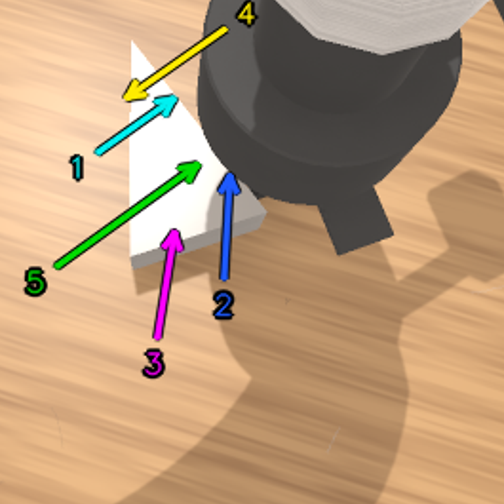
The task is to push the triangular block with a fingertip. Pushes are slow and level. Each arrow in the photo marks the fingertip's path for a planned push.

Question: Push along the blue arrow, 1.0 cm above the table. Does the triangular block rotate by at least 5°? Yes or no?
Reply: Yes
